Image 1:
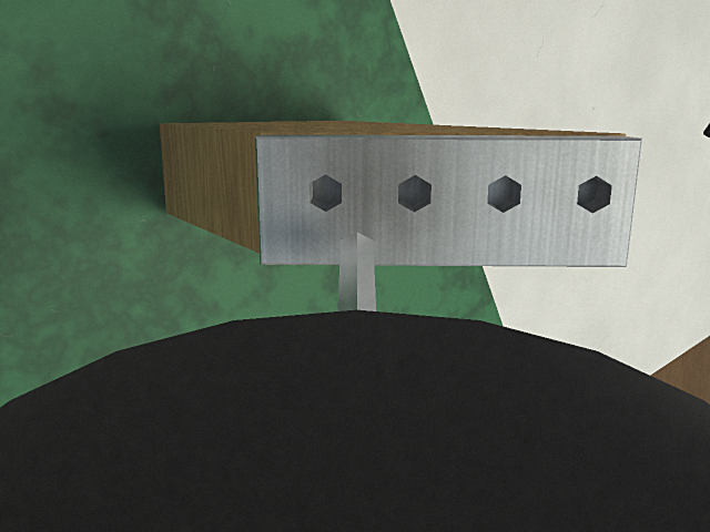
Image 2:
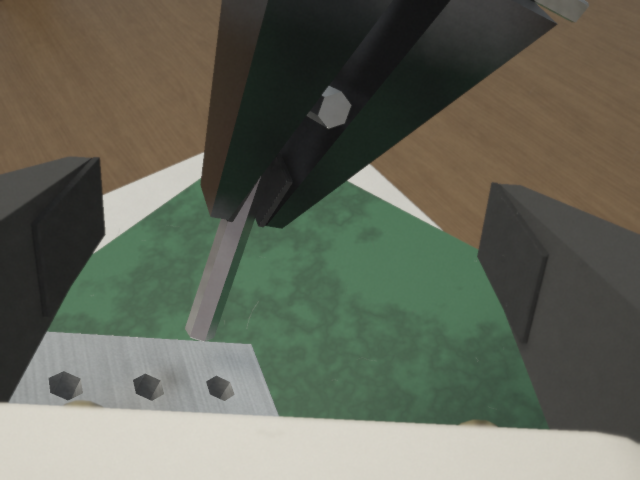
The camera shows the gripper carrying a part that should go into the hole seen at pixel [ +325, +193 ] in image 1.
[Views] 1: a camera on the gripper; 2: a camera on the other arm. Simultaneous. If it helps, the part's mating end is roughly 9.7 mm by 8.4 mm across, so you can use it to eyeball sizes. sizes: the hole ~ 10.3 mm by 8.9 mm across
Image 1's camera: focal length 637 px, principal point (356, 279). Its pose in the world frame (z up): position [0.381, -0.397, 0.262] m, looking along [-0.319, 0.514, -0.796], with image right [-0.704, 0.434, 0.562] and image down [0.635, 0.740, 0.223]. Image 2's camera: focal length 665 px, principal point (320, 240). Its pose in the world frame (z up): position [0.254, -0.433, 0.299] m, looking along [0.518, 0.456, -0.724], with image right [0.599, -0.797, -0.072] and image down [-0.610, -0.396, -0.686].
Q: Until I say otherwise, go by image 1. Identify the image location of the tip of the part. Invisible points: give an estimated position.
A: (356, 247)

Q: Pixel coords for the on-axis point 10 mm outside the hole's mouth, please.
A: (323, 198)

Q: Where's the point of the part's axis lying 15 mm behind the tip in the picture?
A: (356, 277)

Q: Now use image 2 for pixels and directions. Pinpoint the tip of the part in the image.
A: (198, 334)

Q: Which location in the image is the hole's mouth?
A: (220, 388)

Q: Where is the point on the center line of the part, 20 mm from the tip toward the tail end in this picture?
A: (217, 279)

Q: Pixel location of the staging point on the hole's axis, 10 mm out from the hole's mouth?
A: (233, 368)

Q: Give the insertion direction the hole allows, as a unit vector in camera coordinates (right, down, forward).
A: [-0.48, 0.74, 0.48]

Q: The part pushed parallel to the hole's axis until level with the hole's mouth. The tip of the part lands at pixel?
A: (186, 356)

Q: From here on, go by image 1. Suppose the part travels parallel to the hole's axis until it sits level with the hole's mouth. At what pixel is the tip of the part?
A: (357, 238)

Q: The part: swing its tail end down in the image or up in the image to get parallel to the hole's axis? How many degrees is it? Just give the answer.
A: 17° up

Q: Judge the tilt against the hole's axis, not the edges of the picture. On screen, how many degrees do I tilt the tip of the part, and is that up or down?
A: 17°, down

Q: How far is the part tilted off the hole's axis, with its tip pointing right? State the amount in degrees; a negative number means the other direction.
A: -1

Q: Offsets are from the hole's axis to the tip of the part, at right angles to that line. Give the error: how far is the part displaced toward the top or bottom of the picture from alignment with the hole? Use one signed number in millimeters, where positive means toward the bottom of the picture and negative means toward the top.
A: +12.7 mm

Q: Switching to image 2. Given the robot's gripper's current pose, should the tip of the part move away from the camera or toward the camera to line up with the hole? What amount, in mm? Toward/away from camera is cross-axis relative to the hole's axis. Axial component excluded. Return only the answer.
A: 4.5 mm toward
